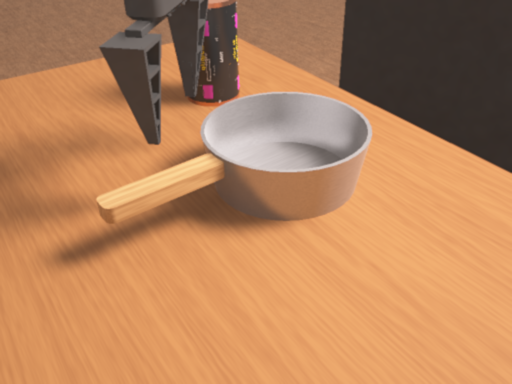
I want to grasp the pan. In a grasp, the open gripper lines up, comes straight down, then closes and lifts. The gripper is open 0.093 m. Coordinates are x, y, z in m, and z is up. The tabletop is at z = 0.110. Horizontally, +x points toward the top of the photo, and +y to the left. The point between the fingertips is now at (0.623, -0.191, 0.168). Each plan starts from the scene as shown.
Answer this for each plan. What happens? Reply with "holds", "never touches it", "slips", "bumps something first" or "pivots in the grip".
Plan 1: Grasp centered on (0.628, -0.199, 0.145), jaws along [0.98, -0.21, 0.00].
never touches it
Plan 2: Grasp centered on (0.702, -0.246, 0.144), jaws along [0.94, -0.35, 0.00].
bumps something first
